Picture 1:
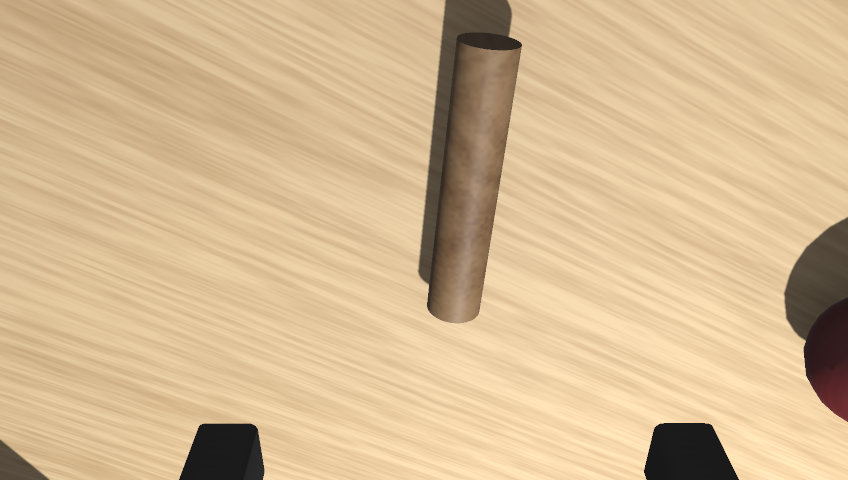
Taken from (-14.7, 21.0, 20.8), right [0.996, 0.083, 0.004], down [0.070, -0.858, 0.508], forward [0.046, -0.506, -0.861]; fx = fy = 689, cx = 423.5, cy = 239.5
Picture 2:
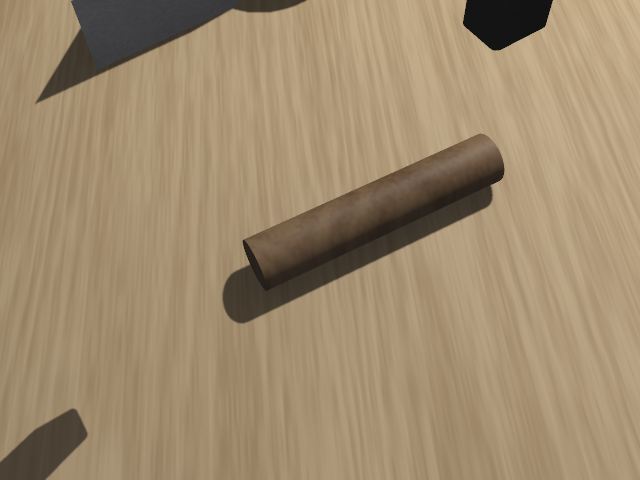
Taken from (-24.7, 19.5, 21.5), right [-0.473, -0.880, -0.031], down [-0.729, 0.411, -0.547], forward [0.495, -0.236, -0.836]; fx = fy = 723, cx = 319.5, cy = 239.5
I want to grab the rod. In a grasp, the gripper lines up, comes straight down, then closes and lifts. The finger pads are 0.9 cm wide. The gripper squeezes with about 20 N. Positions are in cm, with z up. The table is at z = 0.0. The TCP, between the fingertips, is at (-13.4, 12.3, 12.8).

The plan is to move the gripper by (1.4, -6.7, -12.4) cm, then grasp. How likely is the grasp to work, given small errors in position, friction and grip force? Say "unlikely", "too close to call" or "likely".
unlikely

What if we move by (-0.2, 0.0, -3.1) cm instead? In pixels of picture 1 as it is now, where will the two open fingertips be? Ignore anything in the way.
(280, 330) and (593, 330)

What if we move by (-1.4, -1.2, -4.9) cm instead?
(246, 322) and (519, 322)

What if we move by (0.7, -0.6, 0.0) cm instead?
(305, 476) and (679, 476)

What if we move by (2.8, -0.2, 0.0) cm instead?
(430, 465) and (807, 465)

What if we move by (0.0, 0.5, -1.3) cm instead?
(275, 369) and (634, 369)

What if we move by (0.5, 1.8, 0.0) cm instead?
(288, 367) and (706, 367)
